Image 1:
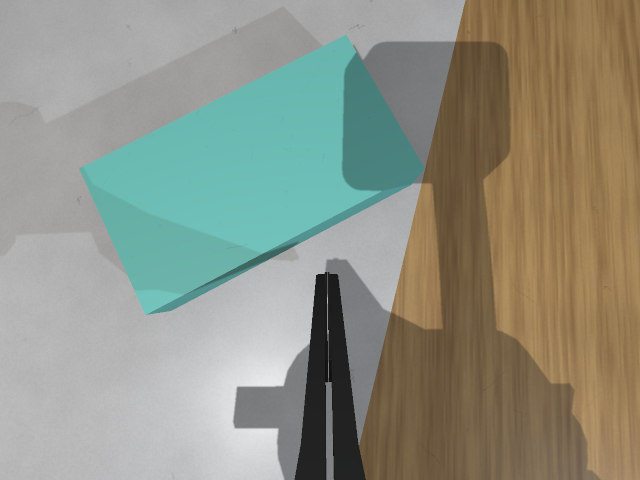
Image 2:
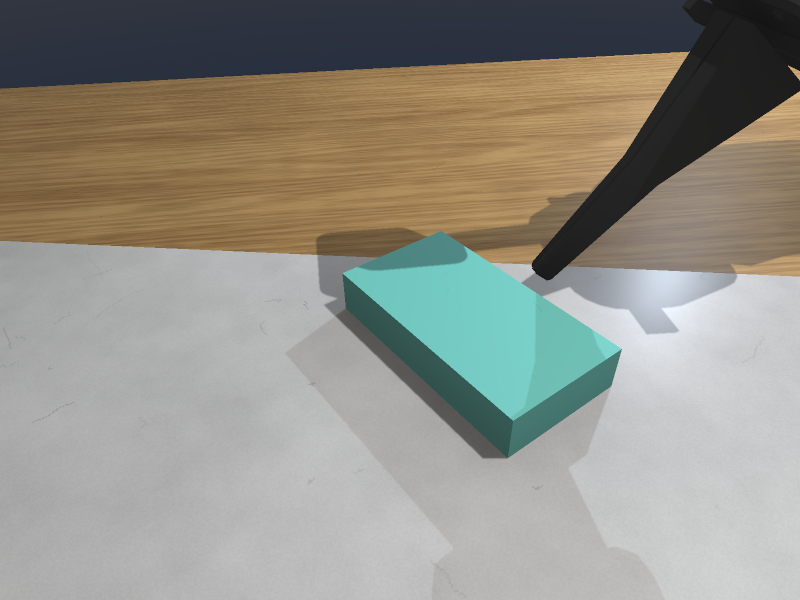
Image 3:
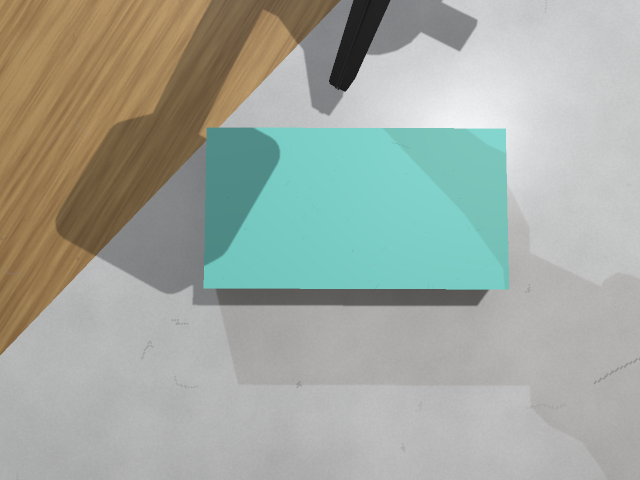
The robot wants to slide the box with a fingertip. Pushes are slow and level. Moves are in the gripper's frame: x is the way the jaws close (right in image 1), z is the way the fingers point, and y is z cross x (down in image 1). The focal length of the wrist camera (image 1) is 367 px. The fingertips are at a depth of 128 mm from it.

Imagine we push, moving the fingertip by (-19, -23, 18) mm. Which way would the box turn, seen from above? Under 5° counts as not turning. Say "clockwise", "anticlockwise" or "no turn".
no turn
